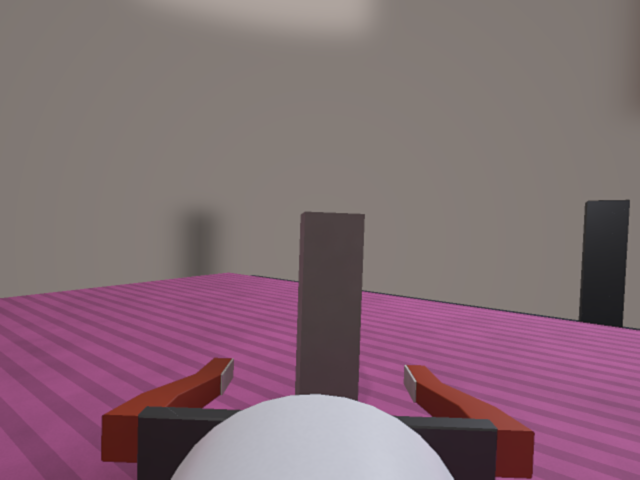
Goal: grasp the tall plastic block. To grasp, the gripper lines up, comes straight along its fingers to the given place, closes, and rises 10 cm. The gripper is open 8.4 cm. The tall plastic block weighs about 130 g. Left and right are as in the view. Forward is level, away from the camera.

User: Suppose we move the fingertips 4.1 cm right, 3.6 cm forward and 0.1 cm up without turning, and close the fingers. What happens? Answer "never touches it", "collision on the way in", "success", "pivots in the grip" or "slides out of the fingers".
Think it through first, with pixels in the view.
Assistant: Open fingertips: [316, 342] and [455, 347]
Their height above the table: 4.3 cm
Way in: a finger hits the tall plastic block at [300, 363].
Answer: collision on the way in
